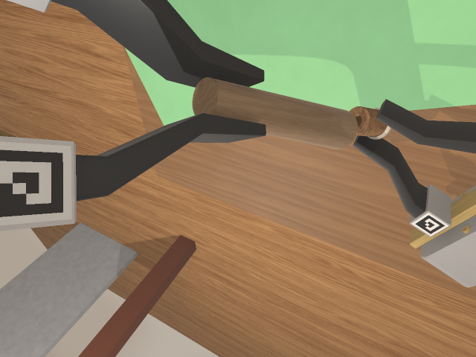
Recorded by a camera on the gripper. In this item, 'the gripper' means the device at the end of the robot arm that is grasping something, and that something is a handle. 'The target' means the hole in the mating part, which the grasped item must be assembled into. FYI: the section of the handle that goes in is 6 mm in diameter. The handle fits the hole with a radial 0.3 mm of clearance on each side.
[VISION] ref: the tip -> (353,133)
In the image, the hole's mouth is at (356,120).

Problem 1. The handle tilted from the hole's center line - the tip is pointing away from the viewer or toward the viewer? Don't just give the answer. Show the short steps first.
If it were straight, the handle would be seen about 37° from end-on
It's seen about 27° from end-on
Its back end leans 37 - 27 = 10° toward the viewer, so its tip points away from the viewer
Final answer: away
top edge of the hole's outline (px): (357,115)
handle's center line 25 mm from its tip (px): (332,128)
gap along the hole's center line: 2.2 mm
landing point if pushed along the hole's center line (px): (355,133)
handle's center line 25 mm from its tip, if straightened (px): (325,130)
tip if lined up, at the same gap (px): (354,120)
